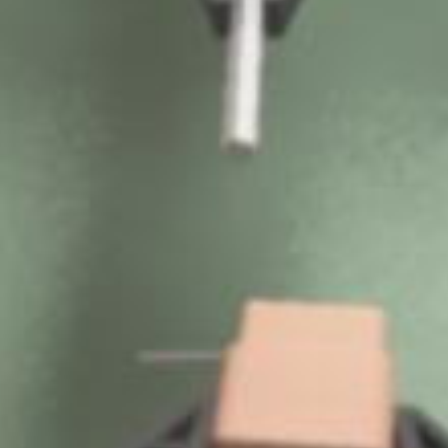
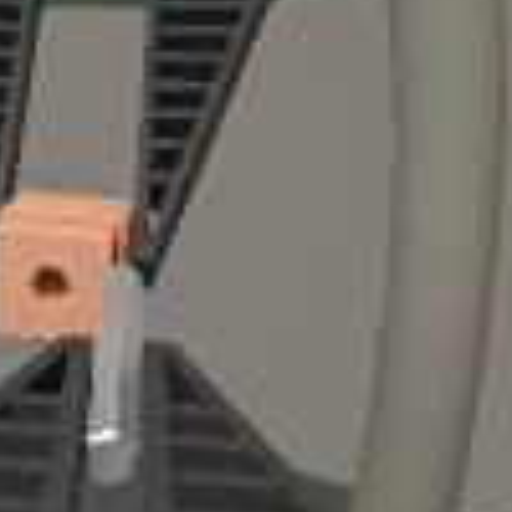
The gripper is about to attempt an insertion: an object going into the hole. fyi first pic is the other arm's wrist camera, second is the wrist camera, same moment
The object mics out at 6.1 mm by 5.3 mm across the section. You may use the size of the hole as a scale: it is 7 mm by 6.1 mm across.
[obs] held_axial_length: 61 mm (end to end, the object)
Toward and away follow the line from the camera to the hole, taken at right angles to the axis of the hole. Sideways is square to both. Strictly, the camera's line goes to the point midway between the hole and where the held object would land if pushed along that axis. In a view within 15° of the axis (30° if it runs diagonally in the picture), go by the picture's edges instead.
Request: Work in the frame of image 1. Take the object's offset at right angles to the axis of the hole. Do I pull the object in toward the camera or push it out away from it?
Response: Push it out away from the camera, 8.1 mm.
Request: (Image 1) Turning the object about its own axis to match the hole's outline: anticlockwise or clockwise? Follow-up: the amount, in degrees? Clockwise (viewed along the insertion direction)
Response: Hard to tell from this view: probably between 32° clockwise and 3° anticlockwise. A closer look or another angle would help.
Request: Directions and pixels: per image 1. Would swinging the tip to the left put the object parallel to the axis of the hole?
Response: Yes
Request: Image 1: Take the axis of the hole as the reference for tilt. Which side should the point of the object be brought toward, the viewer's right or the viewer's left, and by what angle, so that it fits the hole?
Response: The viewer's left, 5°
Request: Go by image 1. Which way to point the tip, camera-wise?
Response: Away from the camera.
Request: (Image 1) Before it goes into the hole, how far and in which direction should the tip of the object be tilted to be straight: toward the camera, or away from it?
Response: 2° away from the camera
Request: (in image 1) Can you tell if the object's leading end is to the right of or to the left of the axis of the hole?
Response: Left
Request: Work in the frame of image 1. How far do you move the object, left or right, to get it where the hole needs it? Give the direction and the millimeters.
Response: 16.2 mm right
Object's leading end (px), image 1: (239, 153)
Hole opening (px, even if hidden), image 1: (315, 342)
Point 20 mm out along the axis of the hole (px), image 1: (325, 242)
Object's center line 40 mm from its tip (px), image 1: (248, 9)
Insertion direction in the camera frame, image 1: [-0.11, 0.77, -0.63]
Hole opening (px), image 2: (50, 286)
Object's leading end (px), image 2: (121, 281)
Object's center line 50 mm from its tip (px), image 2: (112, 417)
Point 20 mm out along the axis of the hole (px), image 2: (28, 320)
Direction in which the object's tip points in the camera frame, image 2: [0.05, -0.19, 0.98]
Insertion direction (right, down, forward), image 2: [0.14, -0.17, 0.98]
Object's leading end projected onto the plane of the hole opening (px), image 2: (141, 236)
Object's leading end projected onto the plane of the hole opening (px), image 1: (213, 295)
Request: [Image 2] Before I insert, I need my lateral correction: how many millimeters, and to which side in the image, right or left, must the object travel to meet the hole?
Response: 9.5 mm, left
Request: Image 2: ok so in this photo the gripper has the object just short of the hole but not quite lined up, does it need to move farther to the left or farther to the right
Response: farther to the left
